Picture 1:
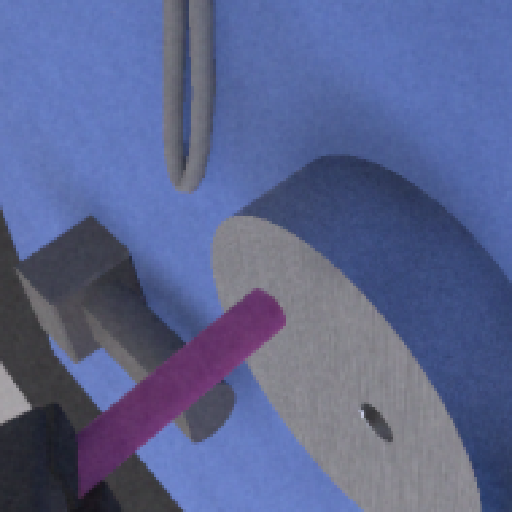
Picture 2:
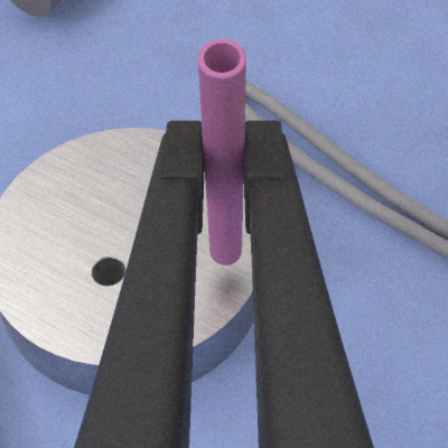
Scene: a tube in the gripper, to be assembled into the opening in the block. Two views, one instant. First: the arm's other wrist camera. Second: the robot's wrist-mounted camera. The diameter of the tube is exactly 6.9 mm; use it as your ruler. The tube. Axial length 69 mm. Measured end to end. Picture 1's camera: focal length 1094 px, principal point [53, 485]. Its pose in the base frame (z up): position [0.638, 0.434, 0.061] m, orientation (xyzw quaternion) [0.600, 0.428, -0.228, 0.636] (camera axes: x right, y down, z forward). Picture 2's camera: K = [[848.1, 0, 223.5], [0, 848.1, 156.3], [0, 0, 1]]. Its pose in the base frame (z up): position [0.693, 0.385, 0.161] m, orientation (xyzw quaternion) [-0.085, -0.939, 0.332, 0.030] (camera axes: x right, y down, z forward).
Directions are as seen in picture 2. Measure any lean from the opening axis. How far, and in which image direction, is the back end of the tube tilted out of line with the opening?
2° to the left
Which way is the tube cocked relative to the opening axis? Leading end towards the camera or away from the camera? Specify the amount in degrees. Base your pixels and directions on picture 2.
away, 9°
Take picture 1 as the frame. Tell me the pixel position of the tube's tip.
[267, 309]
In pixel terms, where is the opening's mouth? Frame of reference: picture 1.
[376, 423]
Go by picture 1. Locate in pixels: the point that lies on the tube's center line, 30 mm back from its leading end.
[110, 439]
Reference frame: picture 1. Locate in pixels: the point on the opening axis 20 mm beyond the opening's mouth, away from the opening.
[270, 498]
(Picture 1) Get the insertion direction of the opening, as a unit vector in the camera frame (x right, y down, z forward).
[0.82, -0.57, 0.09]
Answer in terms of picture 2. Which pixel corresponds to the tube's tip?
[225, 250]
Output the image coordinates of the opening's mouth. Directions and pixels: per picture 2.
[108, 271]
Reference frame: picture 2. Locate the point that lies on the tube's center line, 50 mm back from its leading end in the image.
[223, 127]
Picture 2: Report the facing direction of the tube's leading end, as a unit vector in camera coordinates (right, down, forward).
[0.01, 0.49, 0.87]
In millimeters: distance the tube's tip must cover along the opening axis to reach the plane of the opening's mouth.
7.4 mm
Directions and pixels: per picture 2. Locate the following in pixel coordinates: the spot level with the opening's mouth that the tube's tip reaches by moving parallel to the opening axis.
[225, 268]
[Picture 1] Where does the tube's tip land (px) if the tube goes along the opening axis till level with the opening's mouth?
[309, 279]
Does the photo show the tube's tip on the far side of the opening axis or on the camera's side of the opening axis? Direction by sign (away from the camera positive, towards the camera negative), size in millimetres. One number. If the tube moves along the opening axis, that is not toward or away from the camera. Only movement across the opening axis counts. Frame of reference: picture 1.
-12.0
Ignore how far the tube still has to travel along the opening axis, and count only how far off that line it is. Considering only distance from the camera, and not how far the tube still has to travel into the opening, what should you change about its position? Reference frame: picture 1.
Move it farther from the camera
